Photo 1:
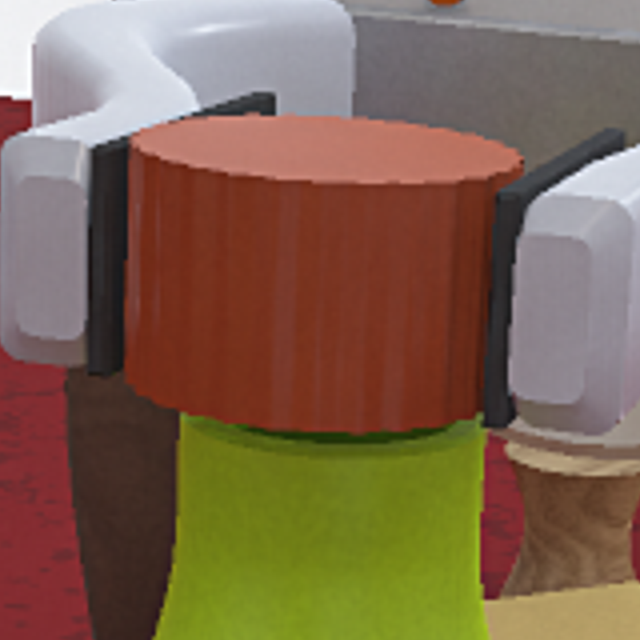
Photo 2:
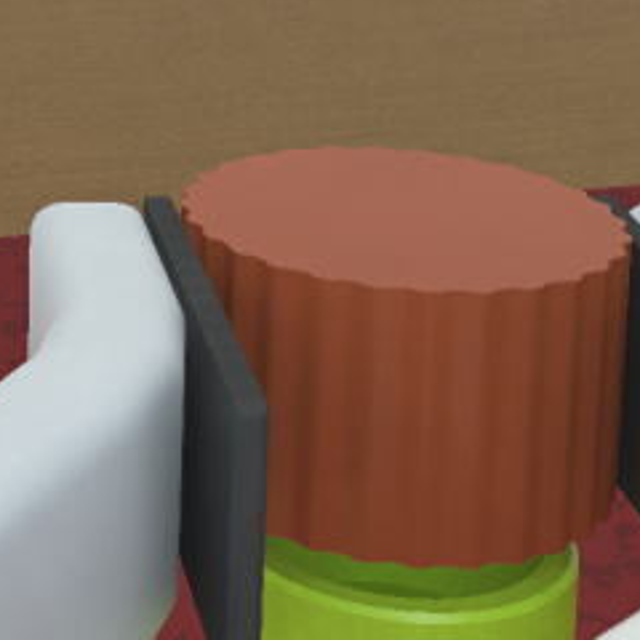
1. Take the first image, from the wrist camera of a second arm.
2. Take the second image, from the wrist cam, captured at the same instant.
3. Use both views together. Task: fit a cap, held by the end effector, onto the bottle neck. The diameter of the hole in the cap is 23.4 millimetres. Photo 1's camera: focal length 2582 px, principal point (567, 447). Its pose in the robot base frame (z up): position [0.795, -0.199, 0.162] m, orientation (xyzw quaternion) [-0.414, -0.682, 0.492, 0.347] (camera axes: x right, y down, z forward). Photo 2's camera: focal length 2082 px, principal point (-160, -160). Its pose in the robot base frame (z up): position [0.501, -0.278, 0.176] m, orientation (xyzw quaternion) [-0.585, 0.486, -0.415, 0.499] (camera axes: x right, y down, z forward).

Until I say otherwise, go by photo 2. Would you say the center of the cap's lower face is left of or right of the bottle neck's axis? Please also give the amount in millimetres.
left, 0.5 mm

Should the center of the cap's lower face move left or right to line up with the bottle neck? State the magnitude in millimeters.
right, 0.5 mm

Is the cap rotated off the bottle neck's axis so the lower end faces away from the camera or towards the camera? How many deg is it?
0 degrees

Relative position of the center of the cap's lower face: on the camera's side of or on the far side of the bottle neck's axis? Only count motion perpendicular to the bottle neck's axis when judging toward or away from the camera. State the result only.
far side

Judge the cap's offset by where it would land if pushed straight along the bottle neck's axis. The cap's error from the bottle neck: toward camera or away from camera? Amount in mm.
Away from camera, 2.9 mm.
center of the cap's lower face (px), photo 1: (318, 380)
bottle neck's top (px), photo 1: (334, 409)
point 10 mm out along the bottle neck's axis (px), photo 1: (340, 278)
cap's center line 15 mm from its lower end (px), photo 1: (327, 178)
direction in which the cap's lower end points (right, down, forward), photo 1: [-0.07, 0.96, 0.27]
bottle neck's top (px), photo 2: (393, 524)
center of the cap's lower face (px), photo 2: (389, 462)
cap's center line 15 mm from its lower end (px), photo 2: (398, 245)
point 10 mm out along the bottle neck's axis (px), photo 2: (400, 379)
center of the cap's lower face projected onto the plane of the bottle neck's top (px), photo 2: (387, 503)
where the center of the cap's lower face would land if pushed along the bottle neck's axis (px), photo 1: (317, 418)

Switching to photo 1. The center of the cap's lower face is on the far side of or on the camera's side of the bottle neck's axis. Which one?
camera's side

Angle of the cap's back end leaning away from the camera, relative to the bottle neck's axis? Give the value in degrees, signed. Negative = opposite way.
0
